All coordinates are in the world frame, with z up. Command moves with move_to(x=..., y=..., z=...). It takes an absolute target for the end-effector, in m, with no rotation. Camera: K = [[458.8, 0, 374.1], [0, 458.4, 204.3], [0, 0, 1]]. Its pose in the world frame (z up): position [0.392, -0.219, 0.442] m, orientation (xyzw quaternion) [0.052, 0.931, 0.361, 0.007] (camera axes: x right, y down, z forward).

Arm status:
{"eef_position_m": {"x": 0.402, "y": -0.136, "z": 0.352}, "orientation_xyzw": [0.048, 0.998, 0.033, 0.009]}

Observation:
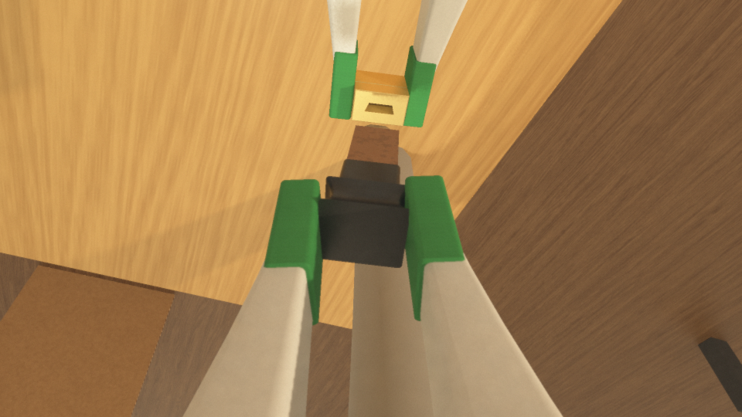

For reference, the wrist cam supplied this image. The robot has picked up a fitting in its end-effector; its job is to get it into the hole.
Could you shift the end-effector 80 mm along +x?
move_to(x=0.482, y=-0.136, z=0.352)
